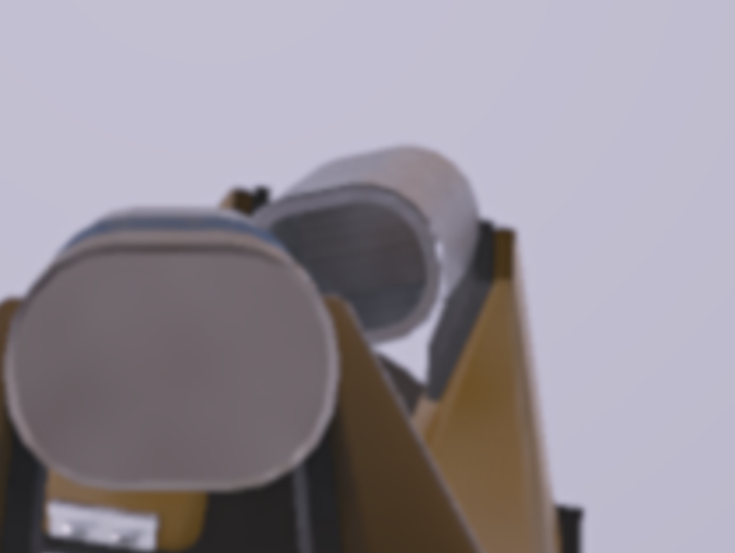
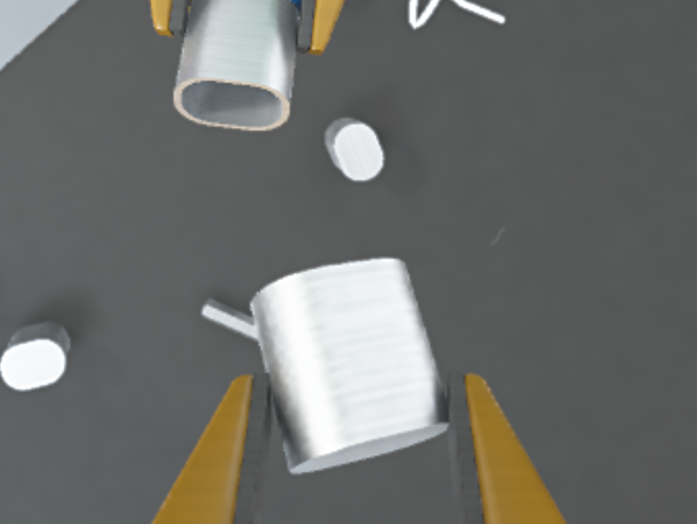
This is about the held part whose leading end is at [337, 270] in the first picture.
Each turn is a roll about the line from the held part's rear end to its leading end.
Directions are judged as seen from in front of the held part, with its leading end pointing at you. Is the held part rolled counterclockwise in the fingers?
yes

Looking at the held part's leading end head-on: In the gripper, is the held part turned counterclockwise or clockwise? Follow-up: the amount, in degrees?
counterclockwise, 22.7°

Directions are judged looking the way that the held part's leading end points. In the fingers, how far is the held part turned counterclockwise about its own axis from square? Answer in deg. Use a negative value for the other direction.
-22.7
